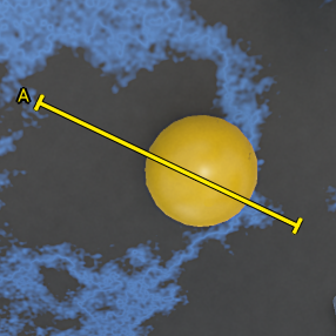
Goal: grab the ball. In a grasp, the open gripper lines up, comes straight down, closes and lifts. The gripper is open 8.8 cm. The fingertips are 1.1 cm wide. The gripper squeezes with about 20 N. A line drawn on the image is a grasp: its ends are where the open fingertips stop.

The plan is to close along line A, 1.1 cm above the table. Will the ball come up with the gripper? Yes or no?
Yes
